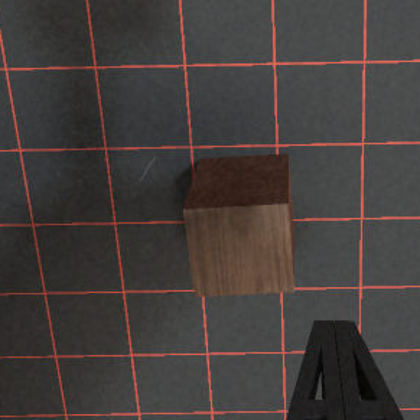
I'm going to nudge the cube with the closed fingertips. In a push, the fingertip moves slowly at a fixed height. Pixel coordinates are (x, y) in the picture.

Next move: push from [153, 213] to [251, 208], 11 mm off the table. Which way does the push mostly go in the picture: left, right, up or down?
right

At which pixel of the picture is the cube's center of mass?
[244, 221]

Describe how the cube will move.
It slides along with almost no turn.
